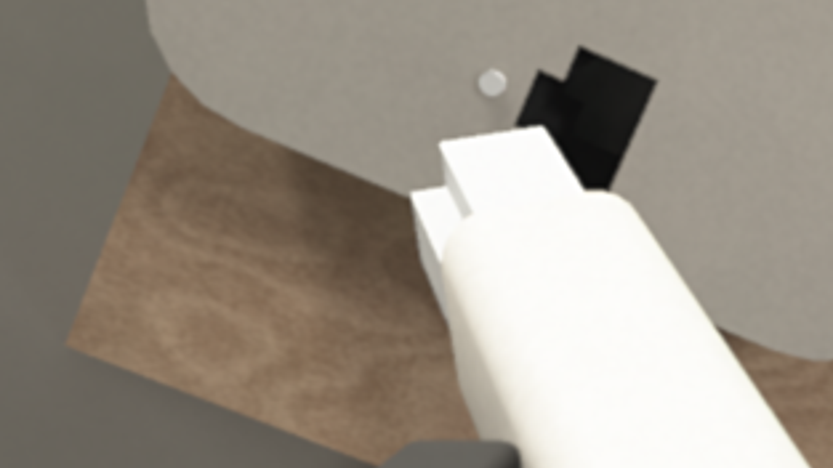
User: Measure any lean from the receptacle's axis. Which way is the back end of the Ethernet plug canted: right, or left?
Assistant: It's canted right.
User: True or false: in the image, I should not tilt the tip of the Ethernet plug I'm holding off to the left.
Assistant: True
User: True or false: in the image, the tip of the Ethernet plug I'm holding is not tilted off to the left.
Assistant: False
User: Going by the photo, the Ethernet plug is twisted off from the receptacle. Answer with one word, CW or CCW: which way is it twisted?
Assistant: CCW
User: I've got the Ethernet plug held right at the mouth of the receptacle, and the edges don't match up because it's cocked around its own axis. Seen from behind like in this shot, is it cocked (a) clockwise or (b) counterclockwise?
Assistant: b
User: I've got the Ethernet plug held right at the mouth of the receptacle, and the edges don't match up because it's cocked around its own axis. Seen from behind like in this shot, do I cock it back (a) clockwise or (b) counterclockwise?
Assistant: a
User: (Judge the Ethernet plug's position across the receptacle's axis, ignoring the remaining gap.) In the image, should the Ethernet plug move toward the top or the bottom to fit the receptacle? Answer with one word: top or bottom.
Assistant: top
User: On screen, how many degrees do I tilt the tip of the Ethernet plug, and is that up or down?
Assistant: 10.5°, down
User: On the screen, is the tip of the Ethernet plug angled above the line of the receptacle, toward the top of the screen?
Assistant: Yes
